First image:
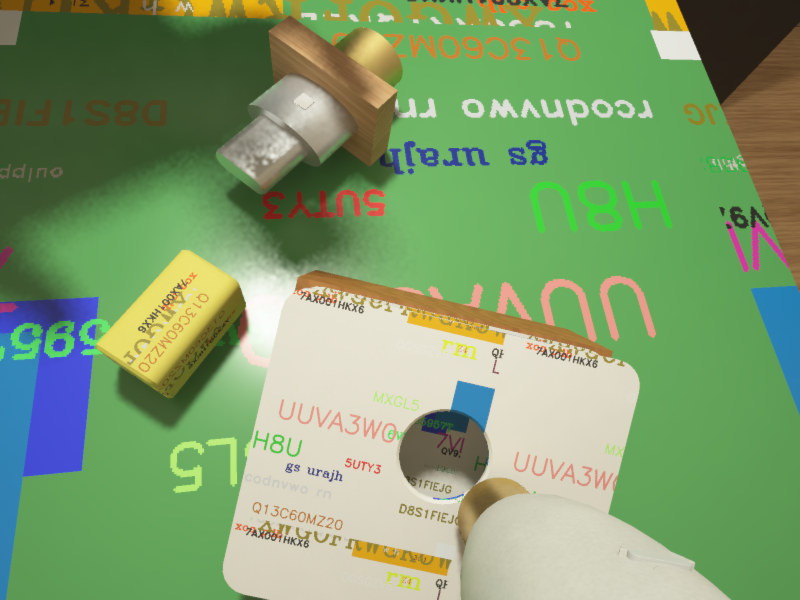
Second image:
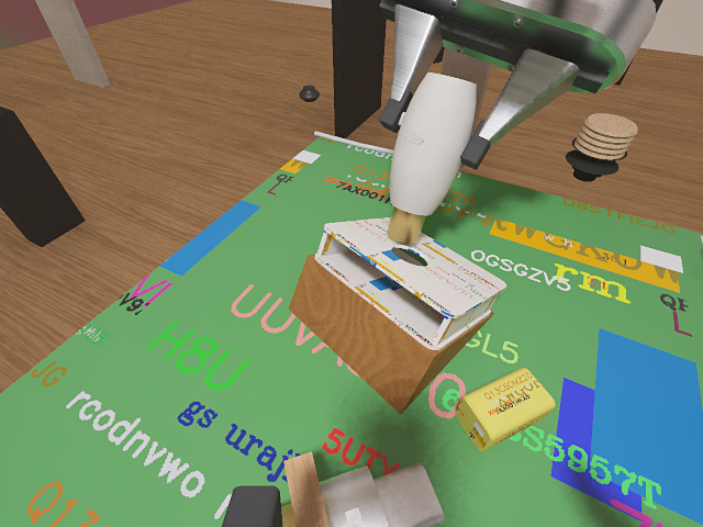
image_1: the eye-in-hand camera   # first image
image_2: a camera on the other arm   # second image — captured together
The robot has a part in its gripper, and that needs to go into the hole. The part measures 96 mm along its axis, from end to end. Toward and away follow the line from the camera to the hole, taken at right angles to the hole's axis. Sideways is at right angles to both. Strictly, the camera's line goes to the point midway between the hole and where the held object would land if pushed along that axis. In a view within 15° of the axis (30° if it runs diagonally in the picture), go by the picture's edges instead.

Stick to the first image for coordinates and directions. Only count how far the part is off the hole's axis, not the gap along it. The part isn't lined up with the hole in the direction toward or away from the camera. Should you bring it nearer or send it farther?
Nearer
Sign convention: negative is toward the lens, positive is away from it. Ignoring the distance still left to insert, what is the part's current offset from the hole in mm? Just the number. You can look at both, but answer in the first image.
19
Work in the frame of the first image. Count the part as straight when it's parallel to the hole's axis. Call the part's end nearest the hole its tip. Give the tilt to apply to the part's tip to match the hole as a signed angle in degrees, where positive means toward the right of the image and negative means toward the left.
+5°
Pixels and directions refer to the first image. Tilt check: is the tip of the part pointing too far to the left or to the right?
left
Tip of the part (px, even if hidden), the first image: (495, 516)
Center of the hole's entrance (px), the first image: (444, 456)
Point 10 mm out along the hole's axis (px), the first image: (449, 470)
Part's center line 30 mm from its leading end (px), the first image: (539, 575)
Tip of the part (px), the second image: (401, 237)
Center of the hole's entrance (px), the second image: (410, 255)
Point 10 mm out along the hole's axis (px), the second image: (416, 240)
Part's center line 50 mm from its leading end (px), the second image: (425, 161)
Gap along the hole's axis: 0.003 m
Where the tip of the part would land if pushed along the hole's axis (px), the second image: (400, 240)
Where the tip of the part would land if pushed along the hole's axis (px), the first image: (493, 511)
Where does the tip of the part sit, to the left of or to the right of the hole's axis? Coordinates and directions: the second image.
Left
